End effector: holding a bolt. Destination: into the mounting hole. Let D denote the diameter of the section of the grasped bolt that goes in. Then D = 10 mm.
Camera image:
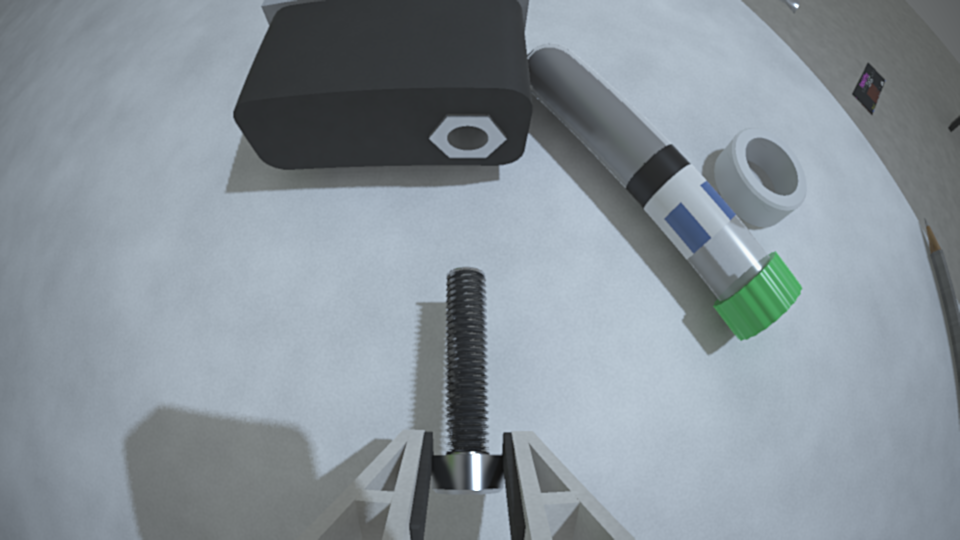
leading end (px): (466, 274)
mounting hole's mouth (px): (467, 138)
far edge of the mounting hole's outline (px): (467, 150)
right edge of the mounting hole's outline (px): (488, 138)
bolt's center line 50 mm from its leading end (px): (467, 486)
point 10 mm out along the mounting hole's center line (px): (467, 168)
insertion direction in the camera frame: [0.00, -0.94, 0.34]
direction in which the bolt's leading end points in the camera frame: [-0.02, -0.90, 0.44]
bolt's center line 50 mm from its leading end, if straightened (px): (465, 484)
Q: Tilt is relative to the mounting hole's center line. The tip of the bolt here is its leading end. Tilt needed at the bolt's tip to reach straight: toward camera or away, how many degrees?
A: Toward, 6.0°
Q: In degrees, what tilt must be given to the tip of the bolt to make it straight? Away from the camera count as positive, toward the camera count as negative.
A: -6.0°
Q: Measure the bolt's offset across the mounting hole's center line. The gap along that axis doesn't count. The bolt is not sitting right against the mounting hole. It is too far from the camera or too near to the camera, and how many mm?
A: Too far from the camera, by 4 mm.
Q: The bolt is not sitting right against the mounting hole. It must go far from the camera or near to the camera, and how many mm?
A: Near to the camera, by 4 mm.
